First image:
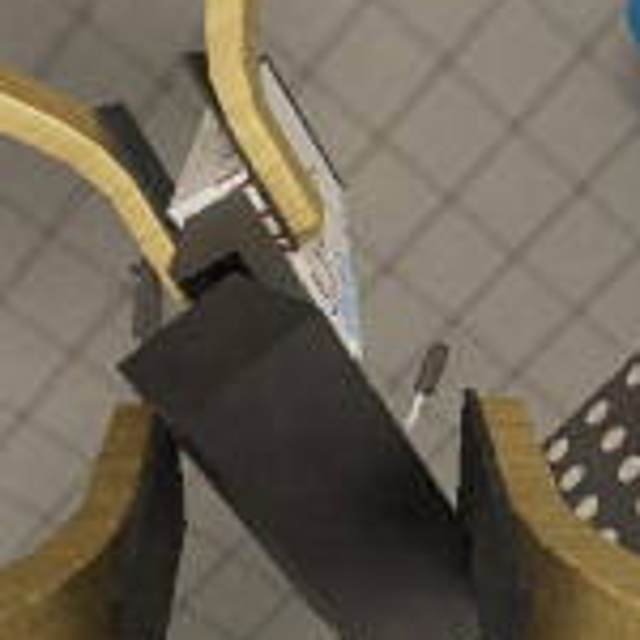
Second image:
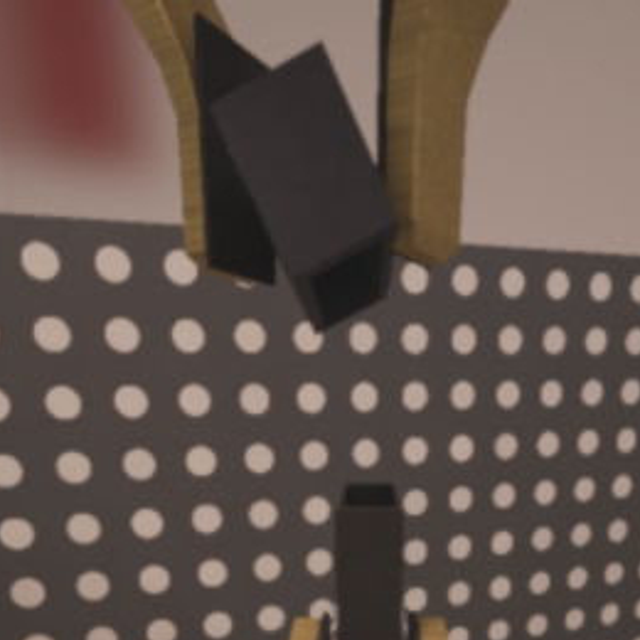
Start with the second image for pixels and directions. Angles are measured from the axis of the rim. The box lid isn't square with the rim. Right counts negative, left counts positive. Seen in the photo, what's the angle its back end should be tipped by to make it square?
-26°

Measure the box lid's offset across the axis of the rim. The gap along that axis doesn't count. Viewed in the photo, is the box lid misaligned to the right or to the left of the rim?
Left

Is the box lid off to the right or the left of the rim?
It's off to the left.

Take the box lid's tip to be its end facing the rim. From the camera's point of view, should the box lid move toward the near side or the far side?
Toward the far side.

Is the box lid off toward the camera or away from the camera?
toward the camera

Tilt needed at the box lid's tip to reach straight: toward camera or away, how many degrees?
Away, 4°

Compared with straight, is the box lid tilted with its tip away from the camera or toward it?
It's tilted with its tip toward the camera.
